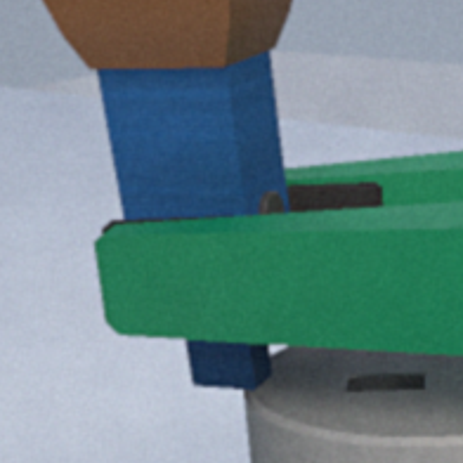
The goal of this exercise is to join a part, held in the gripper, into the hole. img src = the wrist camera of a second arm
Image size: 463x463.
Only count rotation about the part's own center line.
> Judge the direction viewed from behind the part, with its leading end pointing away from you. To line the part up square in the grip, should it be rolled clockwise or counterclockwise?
counterclockwise

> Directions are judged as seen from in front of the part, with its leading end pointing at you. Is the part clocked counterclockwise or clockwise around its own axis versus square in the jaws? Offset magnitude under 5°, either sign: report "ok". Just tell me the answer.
counterclockwise

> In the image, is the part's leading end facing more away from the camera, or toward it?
away

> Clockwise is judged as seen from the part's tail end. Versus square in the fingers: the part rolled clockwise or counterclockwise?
clockwise
